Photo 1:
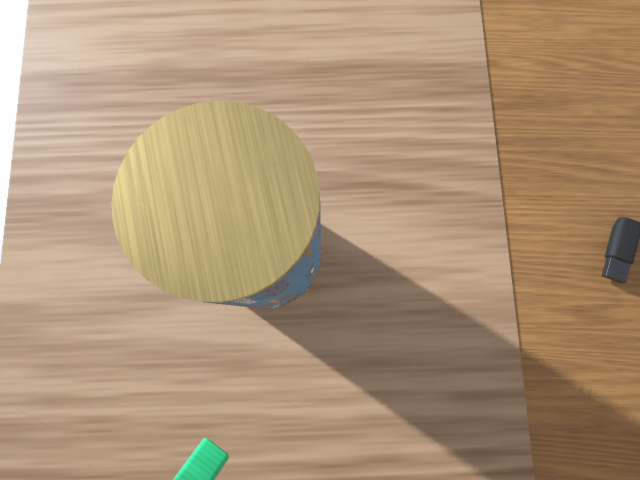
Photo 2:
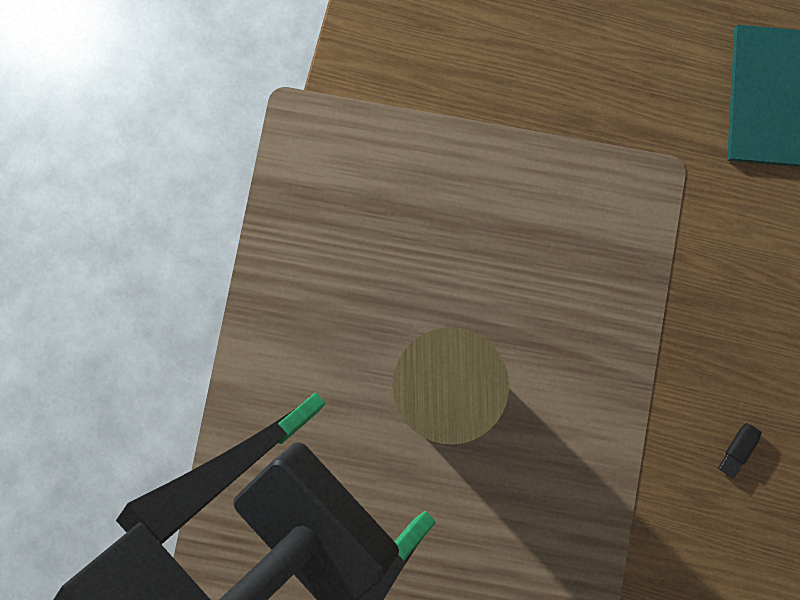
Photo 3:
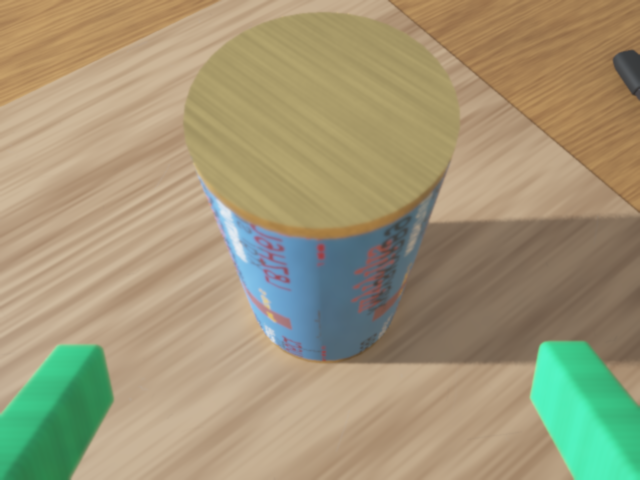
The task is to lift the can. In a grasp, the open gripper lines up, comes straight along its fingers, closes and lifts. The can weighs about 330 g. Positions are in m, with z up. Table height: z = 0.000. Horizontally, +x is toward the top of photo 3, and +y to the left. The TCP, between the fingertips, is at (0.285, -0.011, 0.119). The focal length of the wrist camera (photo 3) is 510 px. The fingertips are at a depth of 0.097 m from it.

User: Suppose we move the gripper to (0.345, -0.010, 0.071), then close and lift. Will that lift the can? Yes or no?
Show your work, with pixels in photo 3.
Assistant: Open fingertips: (195, 218) and (442, 216)
Their height above the table: 0.071 m
Way in: clear.
The fingers overlap it by 0.046 m from their tips.
Width at the pads: 0.065 m
Once gripped, the pads press on it head-on.
Weight: about 330 g
Center of mass: (323, 227)
The pads can hold that.
Answer: Yes

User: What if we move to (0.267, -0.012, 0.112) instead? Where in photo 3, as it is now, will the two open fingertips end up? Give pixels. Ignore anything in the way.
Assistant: (110, 476) and (546, 475)
